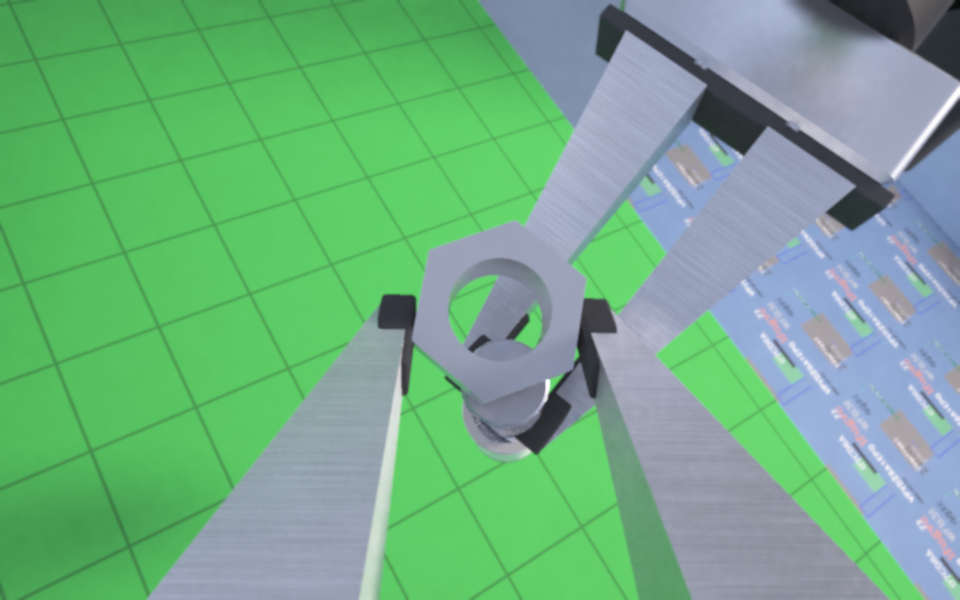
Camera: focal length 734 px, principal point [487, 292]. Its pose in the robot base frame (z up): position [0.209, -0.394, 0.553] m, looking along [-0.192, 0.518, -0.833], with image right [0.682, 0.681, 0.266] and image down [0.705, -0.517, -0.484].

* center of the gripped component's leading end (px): [495, 321]
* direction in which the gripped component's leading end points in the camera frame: [-0.05, 0.18, 0.98]

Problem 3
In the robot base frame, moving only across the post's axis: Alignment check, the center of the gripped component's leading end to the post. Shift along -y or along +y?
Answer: -y

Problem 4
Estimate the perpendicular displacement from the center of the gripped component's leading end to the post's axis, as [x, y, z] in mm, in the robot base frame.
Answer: [13.2, -8.3, -3.2]
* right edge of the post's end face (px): [546, 381]

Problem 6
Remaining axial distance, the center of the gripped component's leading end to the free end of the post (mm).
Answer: Can't tell exactly when looking along the axis: roughly 0 to 7 mm. A side view would help.

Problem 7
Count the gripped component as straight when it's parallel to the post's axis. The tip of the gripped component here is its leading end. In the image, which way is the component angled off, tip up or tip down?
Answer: Tip up

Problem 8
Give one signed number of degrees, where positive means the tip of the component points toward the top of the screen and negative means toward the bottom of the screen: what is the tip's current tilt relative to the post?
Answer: 5
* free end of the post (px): [505, 381]

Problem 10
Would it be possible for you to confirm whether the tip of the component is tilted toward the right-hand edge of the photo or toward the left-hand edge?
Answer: It is tilted toward the left-hand edge.

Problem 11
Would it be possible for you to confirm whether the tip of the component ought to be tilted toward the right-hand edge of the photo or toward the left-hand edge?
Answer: It ought to be tilted toward the right-hand edge.
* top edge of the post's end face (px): [504, 341]

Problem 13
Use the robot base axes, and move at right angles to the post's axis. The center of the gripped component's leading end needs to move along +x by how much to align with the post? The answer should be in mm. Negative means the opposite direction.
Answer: 13.2
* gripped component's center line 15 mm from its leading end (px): [498, 312]
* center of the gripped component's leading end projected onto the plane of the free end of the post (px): [495, 323]
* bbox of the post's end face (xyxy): [463, 341, 546, 423]

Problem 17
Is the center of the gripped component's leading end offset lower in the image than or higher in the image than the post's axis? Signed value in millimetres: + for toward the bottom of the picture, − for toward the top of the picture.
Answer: -15.7

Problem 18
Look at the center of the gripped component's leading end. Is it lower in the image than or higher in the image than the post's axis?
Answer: higher
